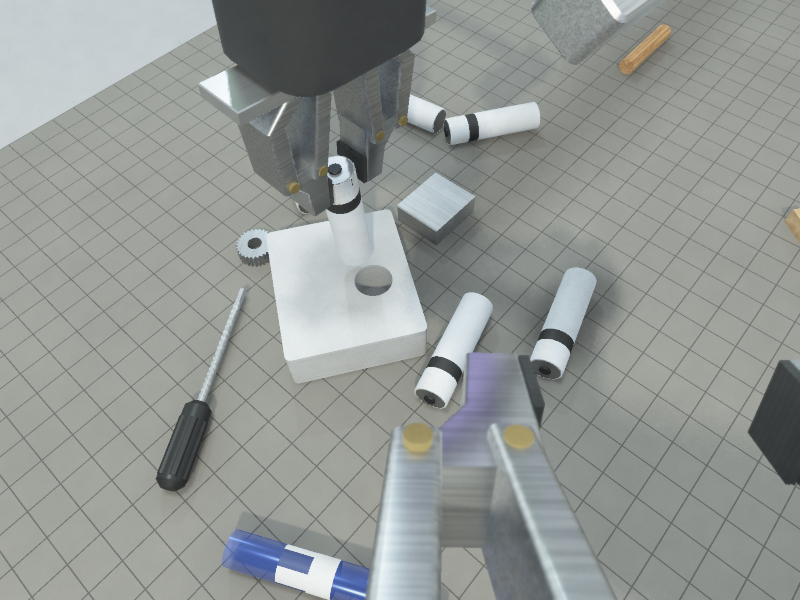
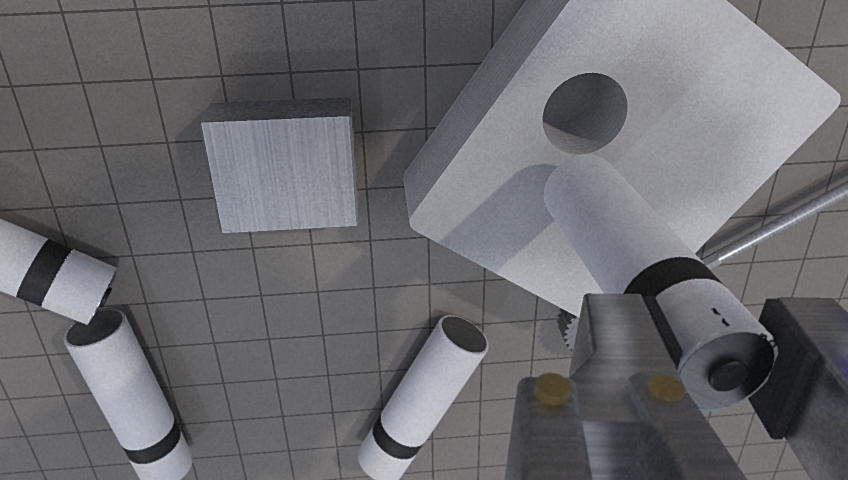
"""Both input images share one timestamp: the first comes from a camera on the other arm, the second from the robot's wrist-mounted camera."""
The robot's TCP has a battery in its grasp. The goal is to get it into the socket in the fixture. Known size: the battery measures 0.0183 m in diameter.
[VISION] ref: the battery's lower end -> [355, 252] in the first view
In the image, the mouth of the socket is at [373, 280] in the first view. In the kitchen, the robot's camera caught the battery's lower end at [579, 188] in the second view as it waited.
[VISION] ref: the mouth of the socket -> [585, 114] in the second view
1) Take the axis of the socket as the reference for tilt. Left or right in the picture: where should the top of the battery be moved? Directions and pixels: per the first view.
Right
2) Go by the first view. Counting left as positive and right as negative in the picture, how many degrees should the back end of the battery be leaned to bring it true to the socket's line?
-4°
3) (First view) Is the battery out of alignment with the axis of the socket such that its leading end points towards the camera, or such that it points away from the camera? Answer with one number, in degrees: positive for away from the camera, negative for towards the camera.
3
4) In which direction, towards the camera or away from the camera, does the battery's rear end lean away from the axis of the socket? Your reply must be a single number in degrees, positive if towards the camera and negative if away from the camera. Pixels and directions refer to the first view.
3
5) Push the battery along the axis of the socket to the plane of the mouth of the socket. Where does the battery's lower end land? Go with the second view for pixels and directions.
[568, 170]
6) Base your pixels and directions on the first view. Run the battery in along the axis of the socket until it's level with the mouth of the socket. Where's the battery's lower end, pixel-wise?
[357, 263]
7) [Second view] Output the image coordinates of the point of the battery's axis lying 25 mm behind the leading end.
[622, 242]
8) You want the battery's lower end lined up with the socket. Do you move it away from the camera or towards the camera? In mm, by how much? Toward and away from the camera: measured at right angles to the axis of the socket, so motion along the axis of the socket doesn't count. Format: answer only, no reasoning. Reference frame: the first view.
13 mm towards
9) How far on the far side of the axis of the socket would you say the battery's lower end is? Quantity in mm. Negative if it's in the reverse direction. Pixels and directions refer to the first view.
13
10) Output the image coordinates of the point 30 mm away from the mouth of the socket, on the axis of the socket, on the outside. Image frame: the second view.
[627, 168]
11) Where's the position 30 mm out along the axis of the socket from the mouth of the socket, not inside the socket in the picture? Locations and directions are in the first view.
[369, 245]
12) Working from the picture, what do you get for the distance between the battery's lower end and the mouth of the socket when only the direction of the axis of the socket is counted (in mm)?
10
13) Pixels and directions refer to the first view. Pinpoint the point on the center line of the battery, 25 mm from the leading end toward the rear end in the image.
[348, 224]
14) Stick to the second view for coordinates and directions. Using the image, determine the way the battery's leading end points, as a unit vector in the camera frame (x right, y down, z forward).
[-0.16, -0.51, 0.84]
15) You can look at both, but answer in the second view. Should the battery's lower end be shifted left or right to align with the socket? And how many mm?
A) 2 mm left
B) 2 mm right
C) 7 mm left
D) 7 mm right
B
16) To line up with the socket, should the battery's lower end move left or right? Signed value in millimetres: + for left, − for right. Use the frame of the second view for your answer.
-2
